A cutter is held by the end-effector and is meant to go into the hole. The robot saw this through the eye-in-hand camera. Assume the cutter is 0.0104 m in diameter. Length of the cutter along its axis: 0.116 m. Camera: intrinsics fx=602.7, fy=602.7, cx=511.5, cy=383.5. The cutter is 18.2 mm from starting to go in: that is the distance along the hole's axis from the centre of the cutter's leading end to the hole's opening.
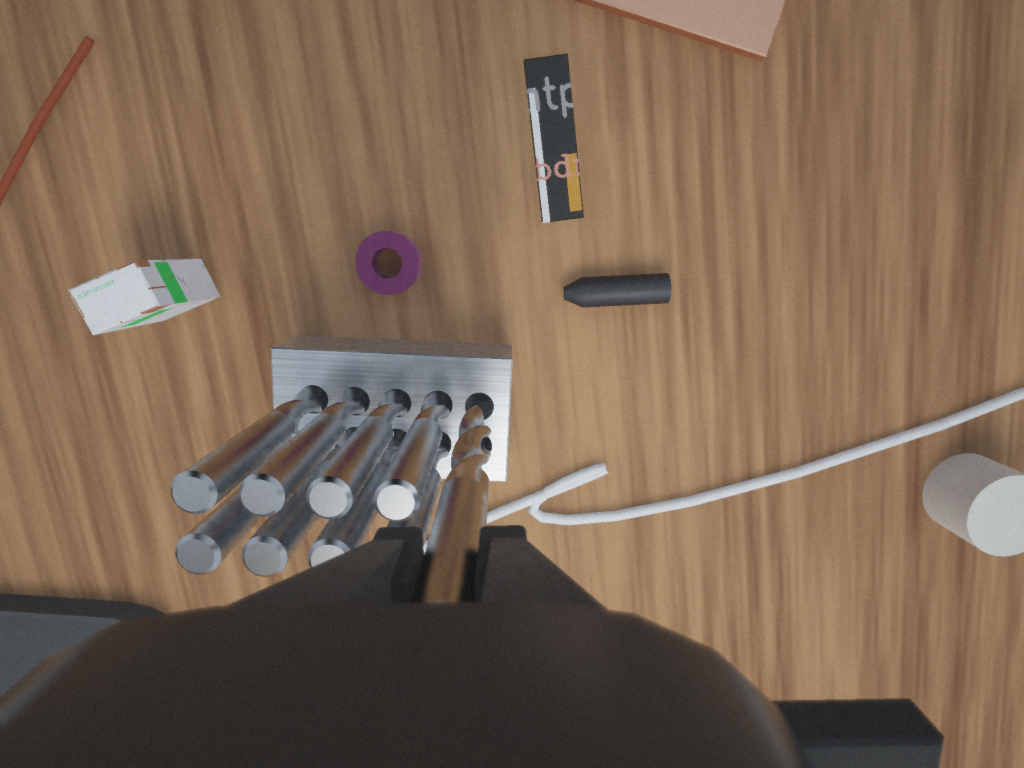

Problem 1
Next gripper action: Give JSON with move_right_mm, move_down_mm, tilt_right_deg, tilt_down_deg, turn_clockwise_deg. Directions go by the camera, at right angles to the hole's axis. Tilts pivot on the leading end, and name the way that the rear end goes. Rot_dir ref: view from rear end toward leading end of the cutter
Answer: {"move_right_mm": 0.1, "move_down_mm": 0.1, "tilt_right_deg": 0, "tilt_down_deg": 0, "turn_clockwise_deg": 0}
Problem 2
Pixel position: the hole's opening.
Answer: [479, 406]
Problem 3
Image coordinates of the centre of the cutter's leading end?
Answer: [476, 420]
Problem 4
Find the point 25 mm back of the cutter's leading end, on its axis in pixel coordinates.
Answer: [472, 443]
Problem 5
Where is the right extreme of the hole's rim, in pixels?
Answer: [493, 406]
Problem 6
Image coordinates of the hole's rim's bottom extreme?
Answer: [479, 420]
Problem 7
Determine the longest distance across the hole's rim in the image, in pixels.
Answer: 29
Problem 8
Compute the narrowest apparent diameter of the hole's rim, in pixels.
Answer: 28
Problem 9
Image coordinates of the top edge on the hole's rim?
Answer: [479, 392]
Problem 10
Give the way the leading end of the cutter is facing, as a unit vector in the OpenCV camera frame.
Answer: [-0.01, -0.22, 0.98]
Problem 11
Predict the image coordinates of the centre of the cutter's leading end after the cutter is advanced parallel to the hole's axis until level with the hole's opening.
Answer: [479, 406]
